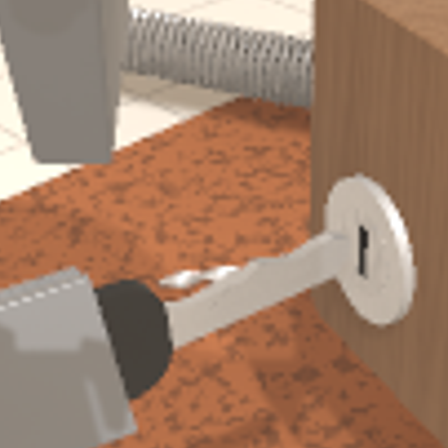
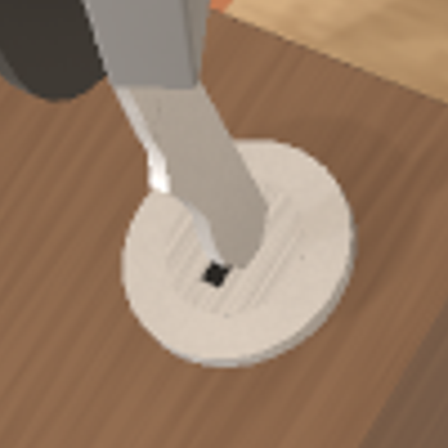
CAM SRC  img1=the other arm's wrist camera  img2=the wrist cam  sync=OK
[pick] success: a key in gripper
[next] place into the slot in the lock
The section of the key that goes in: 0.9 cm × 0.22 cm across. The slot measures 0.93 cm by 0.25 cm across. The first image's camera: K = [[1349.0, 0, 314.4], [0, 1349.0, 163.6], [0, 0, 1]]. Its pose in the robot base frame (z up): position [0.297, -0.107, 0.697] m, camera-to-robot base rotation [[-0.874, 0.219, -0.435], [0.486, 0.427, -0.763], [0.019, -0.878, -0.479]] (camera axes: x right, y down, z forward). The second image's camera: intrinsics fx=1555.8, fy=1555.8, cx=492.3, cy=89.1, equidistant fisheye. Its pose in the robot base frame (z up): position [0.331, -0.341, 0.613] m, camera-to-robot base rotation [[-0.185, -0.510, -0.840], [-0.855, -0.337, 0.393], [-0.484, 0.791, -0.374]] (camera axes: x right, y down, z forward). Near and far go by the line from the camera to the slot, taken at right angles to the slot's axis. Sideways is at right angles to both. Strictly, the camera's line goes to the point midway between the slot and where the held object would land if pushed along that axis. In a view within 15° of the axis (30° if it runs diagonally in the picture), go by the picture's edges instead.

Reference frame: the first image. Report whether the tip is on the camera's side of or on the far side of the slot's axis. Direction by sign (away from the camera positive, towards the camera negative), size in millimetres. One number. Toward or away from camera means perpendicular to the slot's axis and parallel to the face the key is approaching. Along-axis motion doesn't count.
2
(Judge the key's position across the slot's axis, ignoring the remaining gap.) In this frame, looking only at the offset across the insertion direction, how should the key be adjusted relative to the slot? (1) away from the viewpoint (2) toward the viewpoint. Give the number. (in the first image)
2
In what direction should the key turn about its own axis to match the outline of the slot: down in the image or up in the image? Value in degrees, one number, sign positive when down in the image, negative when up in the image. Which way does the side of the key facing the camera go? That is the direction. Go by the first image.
-1
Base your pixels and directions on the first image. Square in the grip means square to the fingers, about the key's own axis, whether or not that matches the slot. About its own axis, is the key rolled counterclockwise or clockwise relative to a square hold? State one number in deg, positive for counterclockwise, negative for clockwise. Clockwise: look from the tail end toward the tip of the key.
-32
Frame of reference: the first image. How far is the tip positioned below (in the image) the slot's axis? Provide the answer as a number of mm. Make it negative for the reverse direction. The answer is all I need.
-2
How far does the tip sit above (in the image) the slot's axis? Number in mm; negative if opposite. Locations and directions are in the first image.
2
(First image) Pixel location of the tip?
[346, 243]
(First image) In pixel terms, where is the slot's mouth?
[362, 252]
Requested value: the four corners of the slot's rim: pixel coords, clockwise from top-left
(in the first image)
[360, 224], [368, 231], [365, 279], [358, 272]
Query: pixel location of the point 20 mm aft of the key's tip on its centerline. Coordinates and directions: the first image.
[240, 290]
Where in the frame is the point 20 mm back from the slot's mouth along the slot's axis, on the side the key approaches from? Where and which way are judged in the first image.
[252, 283]
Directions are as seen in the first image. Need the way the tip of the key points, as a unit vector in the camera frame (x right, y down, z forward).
[0.83, -0.34, 0.44]
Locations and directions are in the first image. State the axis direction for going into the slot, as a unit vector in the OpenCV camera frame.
[0.87, -0.22, 0.43]
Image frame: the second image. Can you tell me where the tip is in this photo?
[244, 254]
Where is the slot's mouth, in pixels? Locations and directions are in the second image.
[234, 246]
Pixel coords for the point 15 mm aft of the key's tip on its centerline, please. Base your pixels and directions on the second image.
[192, 167]
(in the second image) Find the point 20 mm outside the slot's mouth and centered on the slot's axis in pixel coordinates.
[162, 151]
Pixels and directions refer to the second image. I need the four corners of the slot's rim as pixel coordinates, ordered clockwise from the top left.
[248, 204], [268, 213], [219, 289], [200, 279]
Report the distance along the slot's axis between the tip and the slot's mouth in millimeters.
2 mm
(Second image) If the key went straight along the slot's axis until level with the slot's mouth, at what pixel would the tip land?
[249, 261]
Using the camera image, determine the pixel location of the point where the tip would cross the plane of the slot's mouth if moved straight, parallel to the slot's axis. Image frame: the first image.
[355, 241]
